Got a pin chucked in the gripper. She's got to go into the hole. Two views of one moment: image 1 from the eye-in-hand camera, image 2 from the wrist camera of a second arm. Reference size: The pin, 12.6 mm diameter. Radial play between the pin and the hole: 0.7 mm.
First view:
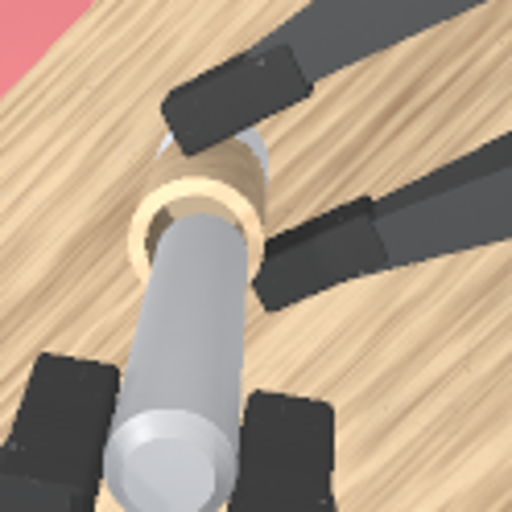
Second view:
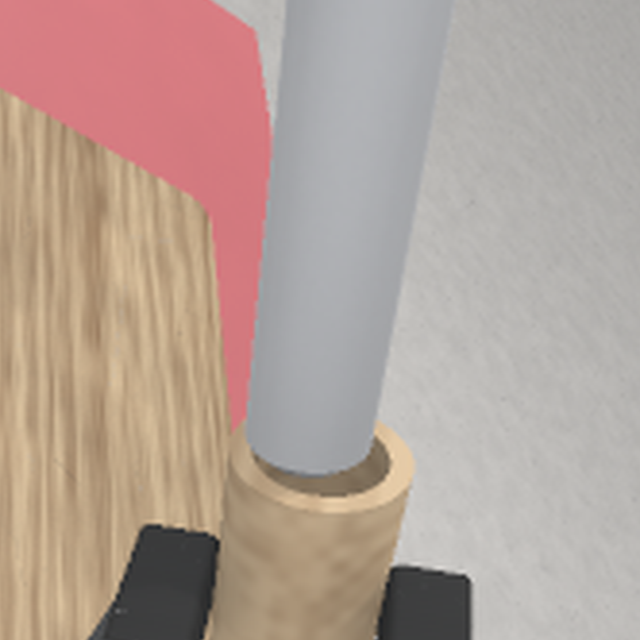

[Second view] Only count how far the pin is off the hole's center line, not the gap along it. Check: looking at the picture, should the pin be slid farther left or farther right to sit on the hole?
Farther right
